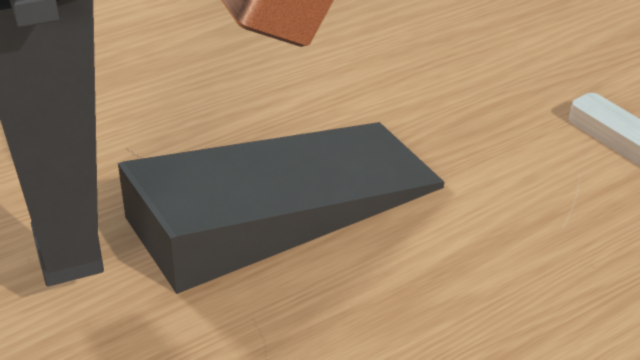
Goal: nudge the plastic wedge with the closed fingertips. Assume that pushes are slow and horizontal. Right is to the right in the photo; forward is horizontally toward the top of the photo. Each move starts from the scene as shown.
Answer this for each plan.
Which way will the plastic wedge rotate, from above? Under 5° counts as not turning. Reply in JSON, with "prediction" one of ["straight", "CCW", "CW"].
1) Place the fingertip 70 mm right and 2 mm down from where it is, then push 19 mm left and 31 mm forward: {"prediction": "CW"}
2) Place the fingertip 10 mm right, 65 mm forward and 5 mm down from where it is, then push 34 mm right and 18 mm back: {"prediction": "straight"}
